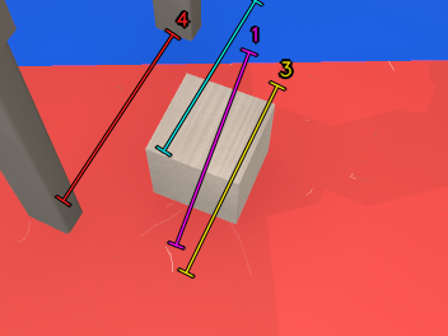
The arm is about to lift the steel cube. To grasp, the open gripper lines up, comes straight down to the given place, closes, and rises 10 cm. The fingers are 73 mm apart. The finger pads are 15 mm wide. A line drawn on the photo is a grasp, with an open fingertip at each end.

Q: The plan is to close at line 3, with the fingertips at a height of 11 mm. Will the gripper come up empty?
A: No
